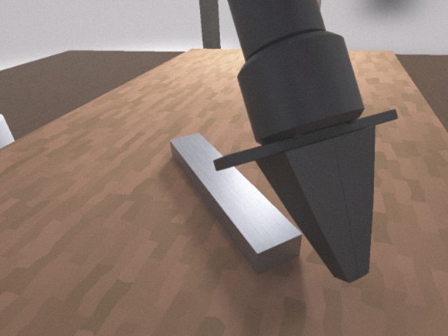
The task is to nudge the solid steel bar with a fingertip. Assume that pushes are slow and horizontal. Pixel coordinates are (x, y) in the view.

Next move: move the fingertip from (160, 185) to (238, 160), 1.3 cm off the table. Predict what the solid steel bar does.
It slides, and turns clockwise by about 35° (seen from above).
